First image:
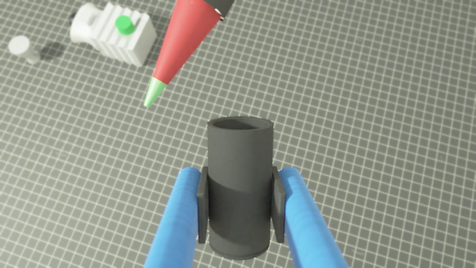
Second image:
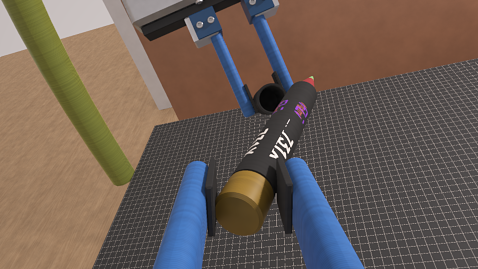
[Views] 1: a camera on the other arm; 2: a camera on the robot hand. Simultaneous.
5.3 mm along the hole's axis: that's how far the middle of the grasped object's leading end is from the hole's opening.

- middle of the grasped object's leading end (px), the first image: [146, 106]
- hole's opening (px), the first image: [240, 122]
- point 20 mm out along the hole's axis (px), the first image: [241, 53]
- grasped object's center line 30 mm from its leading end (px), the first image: [196, 13]
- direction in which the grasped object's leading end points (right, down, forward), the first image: [-0.47, 0.88, 0.00]
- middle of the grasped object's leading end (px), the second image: [311, 77]
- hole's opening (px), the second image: [272, 98]
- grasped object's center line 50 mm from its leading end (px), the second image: [295, 106]
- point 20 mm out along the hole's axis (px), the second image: [276, 97]
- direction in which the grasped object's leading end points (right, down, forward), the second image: [0.33, -0.42, 0.84]
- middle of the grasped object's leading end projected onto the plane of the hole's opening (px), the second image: [310, 78]
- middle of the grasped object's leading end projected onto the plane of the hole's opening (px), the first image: [147, 124]
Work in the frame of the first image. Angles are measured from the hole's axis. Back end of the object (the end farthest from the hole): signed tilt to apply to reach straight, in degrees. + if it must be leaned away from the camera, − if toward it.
-11°
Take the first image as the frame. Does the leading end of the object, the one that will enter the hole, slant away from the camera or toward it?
toward
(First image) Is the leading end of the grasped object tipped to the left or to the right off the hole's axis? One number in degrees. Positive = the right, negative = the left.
-30
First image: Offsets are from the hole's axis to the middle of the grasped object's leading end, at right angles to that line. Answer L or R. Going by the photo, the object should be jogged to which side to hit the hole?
R
